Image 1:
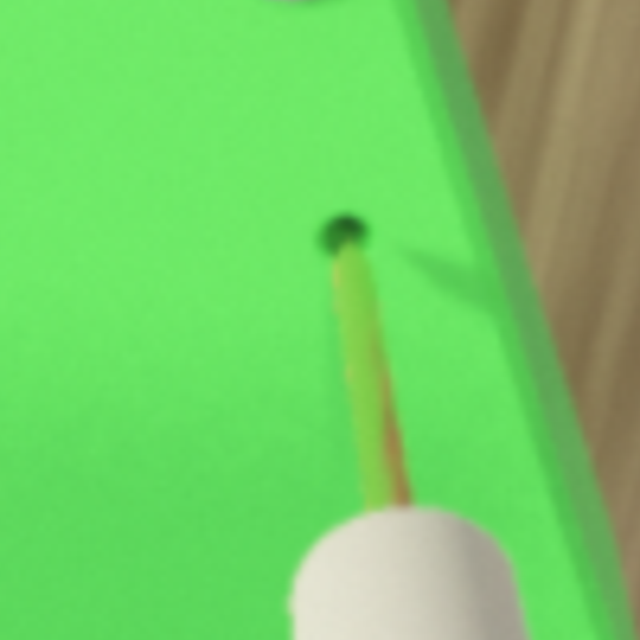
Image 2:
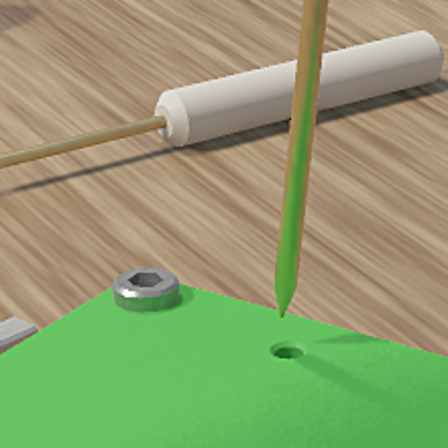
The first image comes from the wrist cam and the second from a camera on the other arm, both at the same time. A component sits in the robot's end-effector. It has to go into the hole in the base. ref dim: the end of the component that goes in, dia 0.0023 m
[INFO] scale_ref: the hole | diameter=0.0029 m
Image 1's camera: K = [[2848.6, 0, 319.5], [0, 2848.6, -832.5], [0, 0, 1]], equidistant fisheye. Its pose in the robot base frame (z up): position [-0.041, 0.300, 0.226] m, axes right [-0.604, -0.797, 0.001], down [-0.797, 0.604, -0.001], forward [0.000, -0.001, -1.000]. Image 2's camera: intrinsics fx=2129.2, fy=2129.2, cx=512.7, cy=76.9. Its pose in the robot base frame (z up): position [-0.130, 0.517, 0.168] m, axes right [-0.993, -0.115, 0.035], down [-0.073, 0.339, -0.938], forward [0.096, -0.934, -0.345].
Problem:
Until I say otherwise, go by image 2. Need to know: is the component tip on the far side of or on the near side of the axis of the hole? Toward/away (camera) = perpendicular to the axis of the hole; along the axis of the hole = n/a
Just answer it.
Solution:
far side

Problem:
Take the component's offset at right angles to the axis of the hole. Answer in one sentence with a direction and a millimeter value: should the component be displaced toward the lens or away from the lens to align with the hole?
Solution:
It should be displaced 0.9 mm toward the lens.

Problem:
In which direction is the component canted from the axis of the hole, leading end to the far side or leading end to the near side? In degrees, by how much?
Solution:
1.5 degrees to the far side

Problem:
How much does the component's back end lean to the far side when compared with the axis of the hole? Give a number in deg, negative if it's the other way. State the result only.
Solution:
-1.5

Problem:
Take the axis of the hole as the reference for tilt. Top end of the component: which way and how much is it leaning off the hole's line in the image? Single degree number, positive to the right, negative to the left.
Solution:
5.6°

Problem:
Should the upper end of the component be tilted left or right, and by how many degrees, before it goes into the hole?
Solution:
Left, 5.6 degrees
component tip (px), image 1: [348, 243]
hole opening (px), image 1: [346, 240]
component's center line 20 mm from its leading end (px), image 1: [375, 416]
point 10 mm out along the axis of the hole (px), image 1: [348, 307]
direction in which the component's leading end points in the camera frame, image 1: [-0.06, -0.08, 0.99]
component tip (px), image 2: [281, 317]
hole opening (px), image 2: [288, 349]
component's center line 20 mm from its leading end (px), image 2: [302, 128]
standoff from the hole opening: 3.1 mm
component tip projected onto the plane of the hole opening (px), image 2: [281, 345]
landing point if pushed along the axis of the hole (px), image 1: [347, 223]

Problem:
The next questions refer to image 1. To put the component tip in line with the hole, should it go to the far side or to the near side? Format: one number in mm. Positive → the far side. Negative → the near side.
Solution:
+1.1

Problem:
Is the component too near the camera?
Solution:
Yes
